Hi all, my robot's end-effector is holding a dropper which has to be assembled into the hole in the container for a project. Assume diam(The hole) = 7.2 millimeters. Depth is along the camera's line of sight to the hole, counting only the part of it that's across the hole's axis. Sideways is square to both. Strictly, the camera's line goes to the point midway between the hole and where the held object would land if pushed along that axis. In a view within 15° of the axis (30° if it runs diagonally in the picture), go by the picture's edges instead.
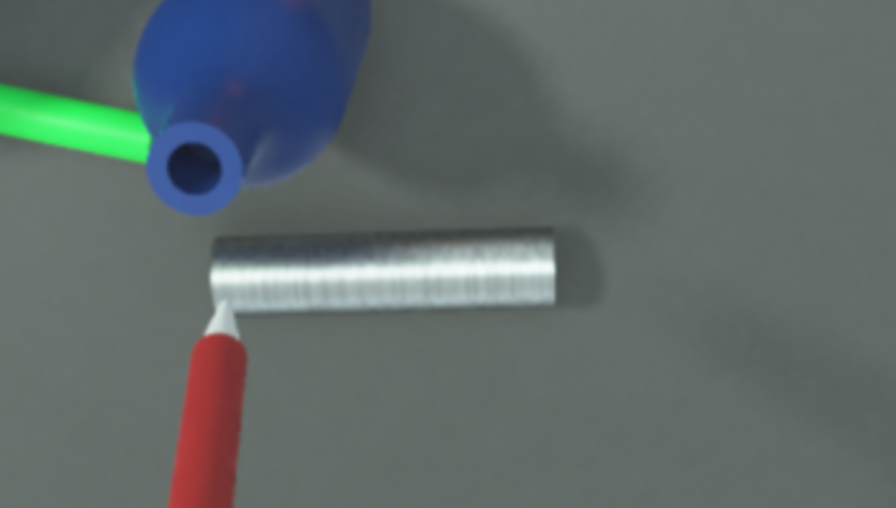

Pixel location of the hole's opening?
(194, 168)
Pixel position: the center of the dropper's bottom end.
(226, 303)
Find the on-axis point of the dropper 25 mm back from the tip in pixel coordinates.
(215, 391)
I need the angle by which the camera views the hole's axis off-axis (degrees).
20
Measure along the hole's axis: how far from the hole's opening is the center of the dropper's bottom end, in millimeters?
8.0 mm
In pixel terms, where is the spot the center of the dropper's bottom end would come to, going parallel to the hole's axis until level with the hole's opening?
(235, 281)
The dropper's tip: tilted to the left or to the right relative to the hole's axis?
Left
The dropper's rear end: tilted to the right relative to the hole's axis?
Yes
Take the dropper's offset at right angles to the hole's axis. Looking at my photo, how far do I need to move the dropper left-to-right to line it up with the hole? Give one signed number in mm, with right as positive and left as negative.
-10.7 mm
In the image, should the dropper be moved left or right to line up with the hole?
Left
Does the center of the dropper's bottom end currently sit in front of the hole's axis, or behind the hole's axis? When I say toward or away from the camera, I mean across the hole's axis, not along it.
Behind
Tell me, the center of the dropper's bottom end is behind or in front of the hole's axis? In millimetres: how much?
11.7 mm behind
